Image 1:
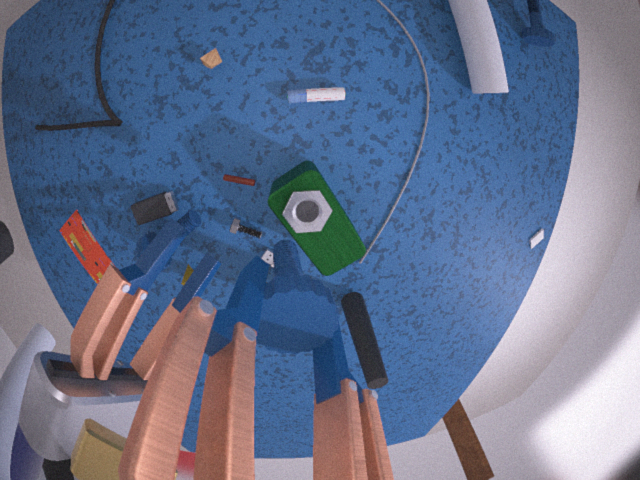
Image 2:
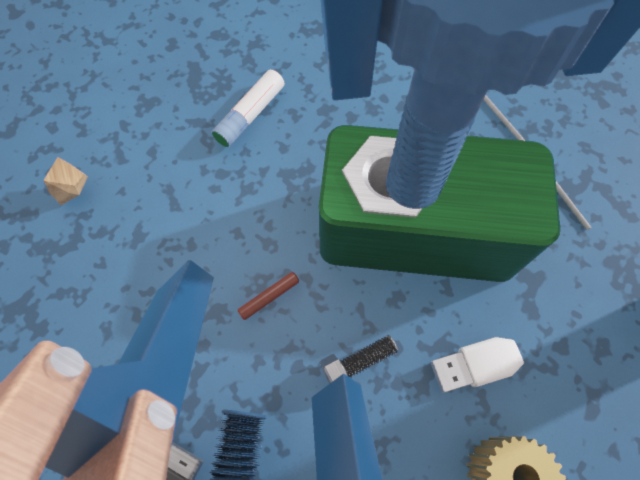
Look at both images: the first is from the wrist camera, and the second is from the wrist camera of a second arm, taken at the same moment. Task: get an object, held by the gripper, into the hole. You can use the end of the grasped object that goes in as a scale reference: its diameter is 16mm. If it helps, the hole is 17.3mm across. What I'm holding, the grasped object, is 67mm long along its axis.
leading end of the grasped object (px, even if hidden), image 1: x=285, y=250
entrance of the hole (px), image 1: x=307, y=212
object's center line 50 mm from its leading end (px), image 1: x=291, y=300
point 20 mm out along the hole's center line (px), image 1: x=309, y=224
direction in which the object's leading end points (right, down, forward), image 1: [-0.17, -0.44, 0.88]
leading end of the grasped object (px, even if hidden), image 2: x=412, y=186
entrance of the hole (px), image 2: x=392, y=173
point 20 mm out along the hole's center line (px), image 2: x=401, y=140
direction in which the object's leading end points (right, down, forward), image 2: [-0.02, 0.45, 0.89]
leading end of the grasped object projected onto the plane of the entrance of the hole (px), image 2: x=398, y=227
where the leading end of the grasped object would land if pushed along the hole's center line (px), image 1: x=285, y=230
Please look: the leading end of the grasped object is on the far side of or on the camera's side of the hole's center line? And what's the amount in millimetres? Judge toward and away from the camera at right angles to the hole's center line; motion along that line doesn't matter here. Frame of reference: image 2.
camera's side, 19.7 mm
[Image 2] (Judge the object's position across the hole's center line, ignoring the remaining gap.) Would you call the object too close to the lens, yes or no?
Yes
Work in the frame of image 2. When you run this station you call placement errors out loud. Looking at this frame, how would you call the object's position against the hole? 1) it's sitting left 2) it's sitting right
2
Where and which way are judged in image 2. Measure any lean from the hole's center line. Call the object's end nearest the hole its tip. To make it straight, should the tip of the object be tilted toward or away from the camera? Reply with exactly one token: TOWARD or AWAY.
AWAY
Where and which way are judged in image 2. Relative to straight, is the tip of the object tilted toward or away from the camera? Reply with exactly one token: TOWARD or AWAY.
TOWARD
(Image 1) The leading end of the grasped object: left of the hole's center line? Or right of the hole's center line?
left
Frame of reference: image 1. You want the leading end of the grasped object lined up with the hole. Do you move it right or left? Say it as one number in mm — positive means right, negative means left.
16.4
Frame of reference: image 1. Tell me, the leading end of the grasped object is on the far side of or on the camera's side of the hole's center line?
far side
